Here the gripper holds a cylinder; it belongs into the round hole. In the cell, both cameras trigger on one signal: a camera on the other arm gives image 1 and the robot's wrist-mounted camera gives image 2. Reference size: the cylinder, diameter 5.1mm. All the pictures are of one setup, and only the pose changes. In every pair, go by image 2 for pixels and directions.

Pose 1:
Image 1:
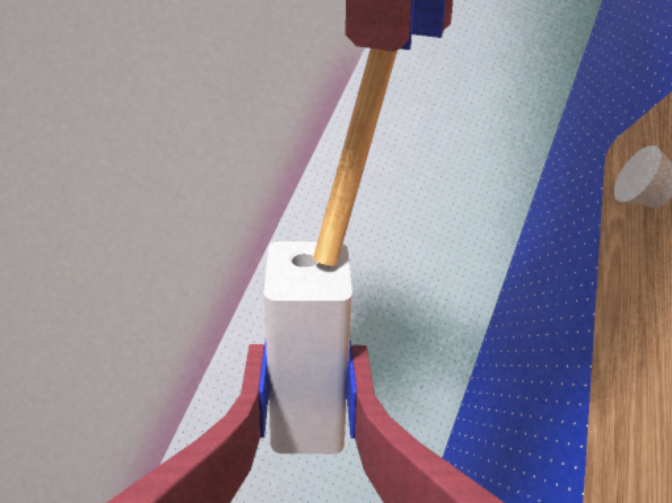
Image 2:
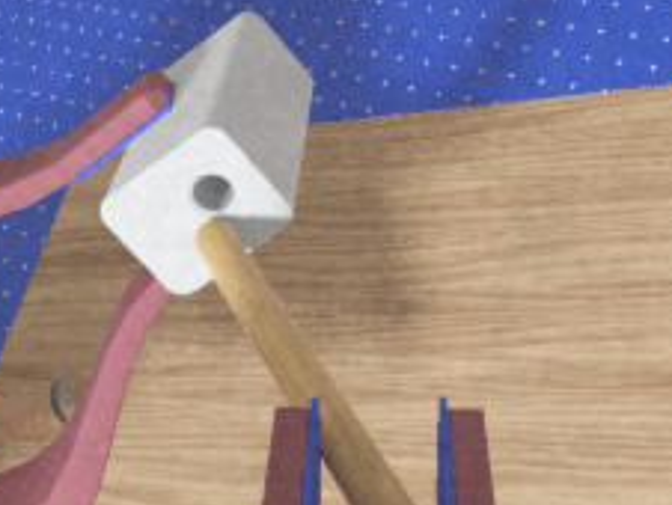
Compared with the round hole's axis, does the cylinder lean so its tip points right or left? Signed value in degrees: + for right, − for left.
-23
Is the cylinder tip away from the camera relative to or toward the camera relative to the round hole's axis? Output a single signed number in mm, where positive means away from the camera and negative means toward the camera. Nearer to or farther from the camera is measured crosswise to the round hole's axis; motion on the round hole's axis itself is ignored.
+5.0

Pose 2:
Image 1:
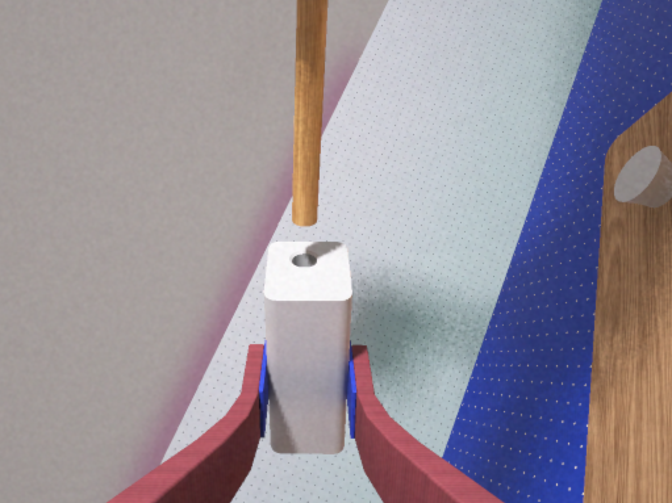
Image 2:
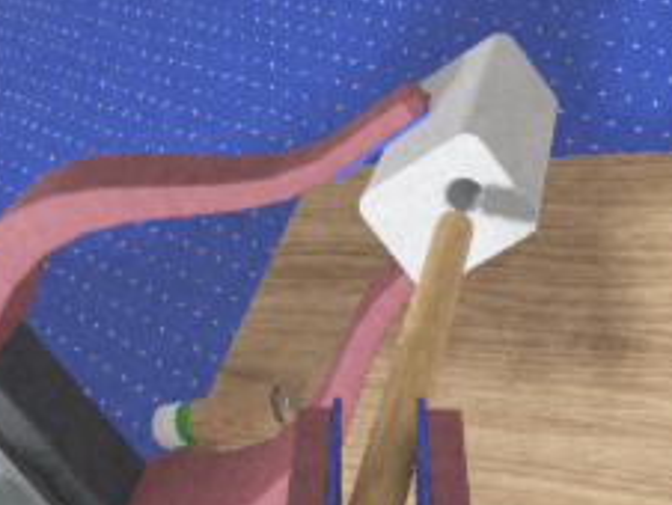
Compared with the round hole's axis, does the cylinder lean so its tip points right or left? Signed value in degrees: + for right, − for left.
-1
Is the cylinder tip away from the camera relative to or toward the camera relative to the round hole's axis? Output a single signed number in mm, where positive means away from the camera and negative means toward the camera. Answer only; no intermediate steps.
0.0

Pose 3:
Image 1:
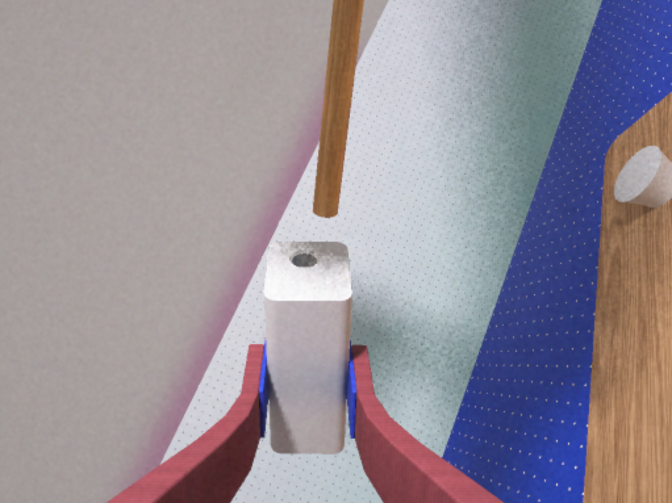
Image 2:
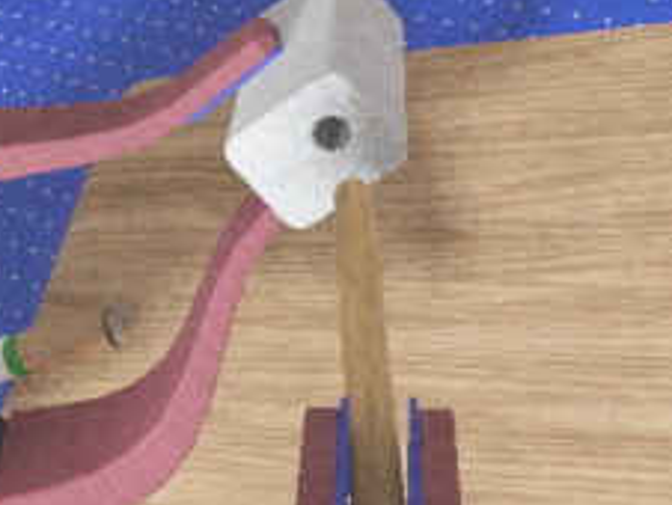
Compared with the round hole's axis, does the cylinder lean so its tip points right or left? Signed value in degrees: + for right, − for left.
-4
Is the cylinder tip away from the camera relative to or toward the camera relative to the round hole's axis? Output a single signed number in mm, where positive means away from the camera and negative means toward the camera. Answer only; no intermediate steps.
+2.7

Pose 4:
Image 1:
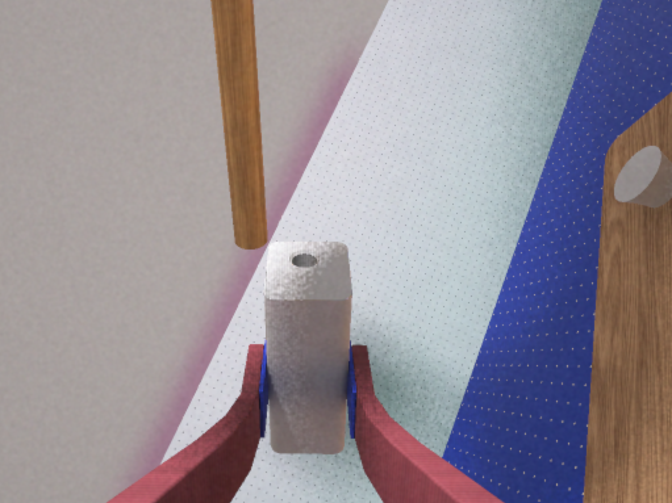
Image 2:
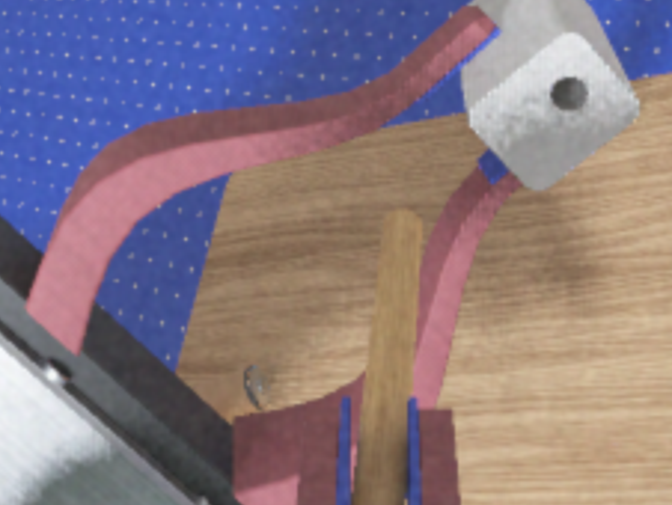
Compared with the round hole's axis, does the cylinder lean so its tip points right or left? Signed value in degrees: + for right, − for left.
+3
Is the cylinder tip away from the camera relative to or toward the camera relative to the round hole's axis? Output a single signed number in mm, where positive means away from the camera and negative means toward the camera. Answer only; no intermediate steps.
+5.5

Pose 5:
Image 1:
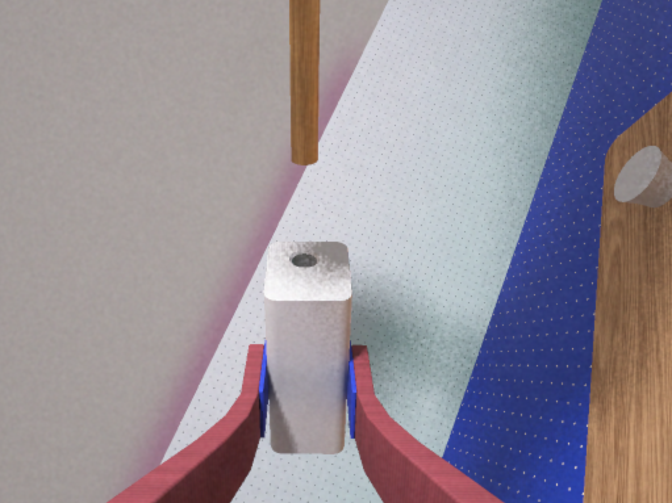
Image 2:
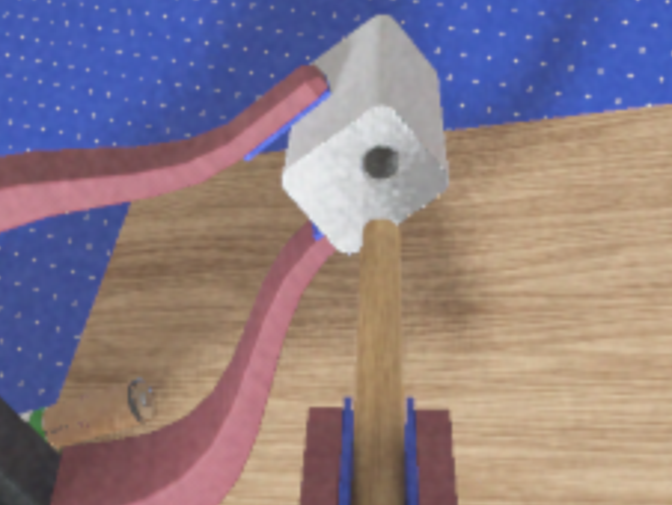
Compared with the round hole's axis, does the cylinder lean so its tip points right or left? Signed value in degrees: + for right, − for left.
0
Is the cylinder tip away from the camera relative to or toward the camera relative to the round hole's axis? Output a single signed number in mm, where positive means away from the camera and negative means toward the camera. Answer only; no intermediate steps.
0.0
